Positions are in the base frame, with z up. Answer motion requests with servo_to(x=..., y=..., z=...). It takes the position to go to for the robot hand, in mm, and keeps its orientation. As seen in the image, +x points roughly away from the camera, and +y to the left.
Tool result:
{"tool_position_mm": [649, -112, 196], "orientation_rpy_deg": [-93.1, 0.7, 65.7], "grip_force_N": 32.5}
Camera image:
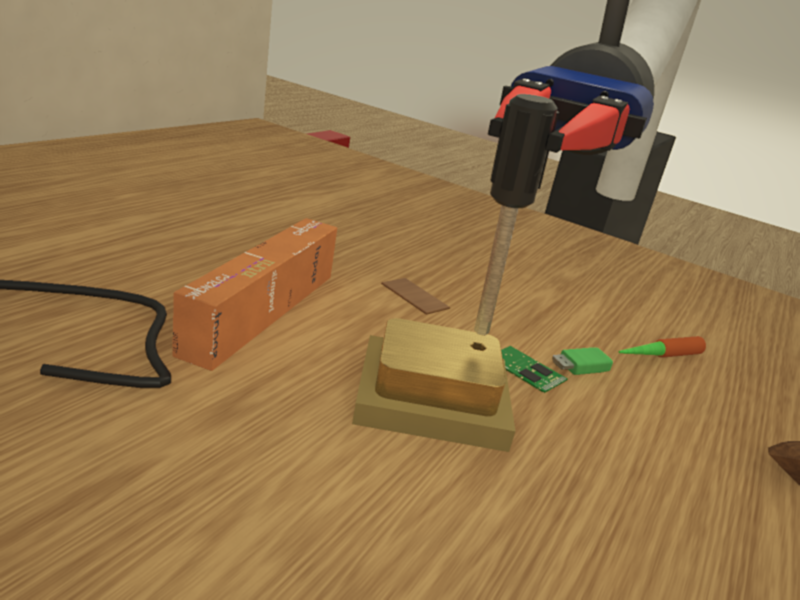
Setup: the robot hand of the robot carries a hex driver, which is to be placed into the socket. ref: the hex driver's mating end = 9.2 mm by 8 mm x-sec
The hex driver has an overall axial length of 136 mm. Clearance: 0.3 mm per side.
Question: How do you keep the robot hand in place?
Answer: servo_to(x=649, y=-112, z=196)
